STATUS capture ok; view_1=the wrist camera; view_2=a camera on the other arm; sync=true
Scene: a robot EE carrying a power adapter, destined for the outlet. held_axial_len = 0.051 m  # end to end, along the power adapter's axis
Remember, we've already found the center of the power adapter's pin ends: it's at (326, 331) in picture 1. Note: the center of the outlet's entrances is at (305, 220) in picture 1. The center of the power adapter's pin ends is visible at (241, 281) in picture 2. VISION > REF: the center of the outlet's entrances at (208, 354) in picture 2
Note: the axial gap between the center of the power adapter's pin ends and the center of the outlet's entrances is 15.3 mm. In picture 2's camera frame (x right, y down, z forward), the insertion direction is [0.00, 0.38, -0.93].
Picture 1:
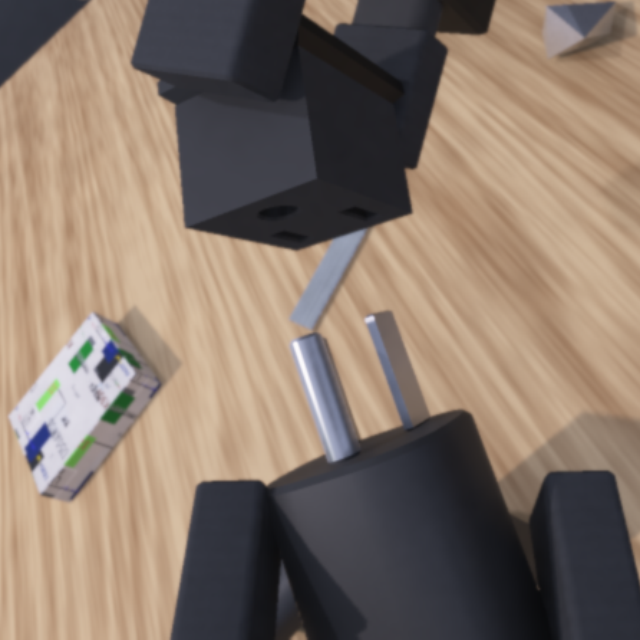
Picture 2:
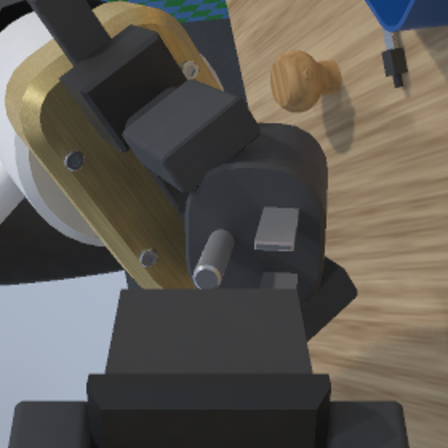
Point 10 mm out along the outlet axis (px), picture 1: (314, 288)
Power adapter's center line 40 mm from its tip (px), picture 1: (423, 611)
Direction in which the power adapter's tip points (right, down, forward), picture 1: [-0.35, -0.92, 0.18]
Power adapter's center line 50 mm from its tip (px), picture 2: (269, 188)
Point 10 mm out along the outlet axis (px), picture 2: (208, 314)
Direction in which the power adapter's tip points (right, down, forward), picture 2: [-0.16, 0.25, -0.95]
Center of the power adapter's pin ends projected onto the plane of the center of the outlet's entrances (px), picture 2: (246, 339)
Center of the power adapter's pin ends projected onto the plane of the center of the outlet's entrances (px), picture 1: (312, 231)

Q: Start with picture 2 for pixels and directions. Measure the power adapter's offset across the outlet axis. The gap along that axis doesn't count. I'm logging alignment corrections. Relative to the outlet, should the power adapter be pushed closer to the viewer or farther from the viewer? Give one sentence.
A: It should be pushed farther from the viewer.

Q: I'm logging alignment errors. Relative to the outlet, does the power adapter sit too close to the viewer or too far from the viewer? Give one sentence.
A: It sits too close to the viewer.

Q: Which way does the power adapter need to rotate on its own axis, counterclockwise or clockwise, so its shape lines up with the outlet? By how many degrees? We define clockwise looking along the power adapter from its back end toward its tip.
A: Counterclockwise, 1°

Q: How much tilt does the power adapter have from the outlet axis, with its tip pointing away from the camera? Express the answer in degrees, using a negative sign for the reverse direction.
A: -8

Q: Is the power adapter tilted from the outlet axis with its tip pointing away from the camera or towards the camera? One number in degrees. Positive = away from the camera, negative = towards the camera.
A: -8

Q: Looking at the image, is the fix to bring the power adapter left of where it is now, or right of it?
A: The fix is to bring it left.

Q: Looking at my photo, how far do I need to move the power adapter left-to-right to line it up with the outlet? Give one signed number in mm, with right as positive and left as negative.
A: -5.5 mm

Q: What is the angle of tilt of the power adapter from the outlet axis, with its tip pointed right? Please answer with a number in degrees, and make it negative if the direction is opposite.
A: -9

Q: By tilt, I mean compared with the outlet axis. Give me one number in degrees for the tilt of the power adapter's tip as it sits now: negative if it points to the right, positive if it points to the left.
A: +9°

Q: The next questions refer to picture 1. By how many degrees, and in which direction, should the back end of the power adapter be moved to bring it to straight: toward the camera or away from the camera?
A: 4°, toward the camera

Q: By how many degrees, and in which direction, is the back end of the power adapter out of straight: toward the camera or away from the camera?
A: 4°, away from the camera

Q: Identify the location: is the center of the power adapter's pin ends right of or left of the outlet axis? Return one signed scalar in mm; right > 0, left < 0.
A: 0.9

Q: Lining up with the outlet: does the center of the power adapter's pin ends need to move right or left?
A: Left
